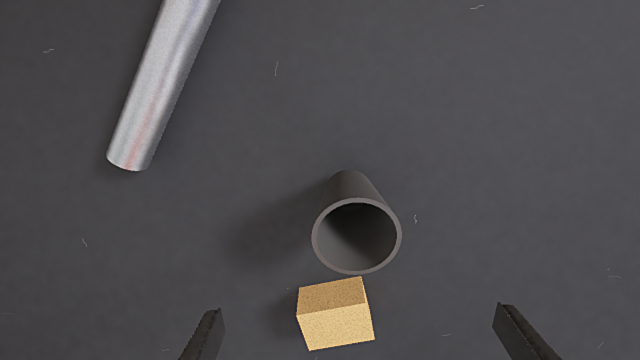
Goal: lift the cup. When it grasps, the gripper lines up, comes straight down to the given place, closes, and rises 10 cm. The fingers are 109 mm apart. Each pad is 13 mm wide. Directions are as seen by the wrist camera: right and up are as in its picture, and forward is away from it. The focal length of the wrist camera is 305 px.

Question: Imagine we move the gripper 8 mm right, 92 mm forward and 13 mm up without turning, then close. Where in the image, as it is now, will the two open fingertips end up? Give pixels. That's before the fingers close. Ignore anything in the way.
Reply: (276, 241) and (430, 237)

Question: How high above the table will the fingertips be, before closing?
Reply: 87 mm

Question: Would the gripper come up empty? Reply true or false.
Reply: true

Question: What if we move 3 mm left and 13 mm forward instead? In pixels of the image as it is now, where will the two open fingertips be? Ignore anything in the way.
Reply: (226, 306) and (472, 301)

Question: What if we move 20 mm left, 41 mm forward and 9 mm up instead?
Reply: (210, 268) and (413, 263)

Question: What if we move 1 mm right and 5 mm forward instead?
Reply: (228, 314) and (488, 309)

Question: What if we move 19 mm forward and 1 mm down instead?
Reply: (236, 302) and (470, 298)

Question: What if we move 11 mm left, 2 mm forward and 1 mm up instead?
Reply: (197, 315) and (464, 310)

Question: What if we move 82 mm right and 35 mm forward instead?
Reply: (401, 289) and (615, 284)

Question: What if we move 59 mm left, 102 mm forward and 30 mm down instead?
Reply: (188, 296) and (334, 293)
